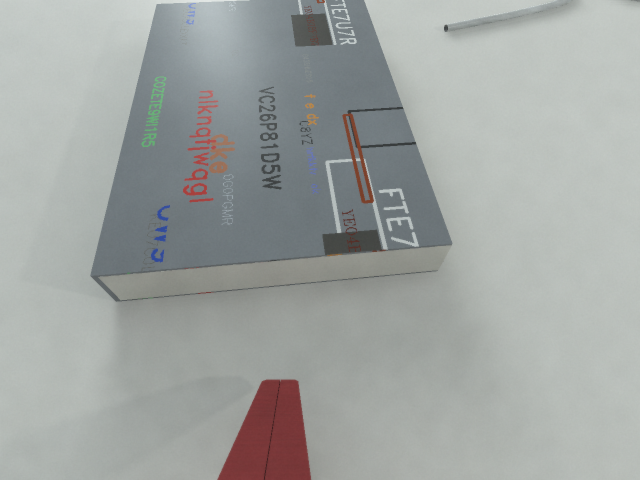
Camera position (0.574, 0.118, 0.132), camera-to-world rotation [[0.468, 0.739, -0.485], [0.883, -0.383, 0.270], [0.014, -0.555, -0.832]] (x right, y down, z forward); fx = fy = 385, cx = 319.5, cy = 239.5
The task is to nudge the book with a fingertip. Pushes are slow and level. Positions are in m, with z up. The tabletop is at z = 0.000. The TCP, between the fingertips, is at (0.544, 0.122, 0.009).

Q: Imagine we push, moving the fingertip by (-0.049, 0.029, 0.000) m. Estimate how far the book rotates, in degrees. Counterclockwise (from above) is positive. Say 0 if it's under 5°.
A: 0
